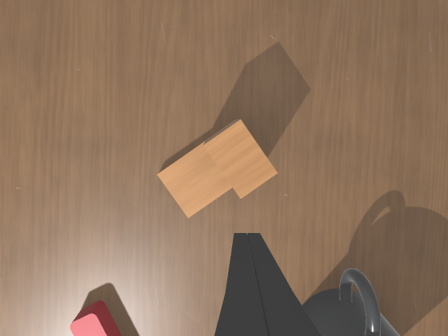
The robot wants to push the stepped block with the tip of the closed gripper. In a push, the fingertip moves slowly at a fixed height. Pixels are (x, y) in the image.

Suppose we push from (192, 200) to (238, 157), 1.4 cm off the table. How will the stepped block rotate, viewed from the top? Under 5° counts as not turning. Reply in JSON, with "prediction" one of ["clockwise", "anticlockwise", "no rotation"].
{"prediction": "anticlockwise"}
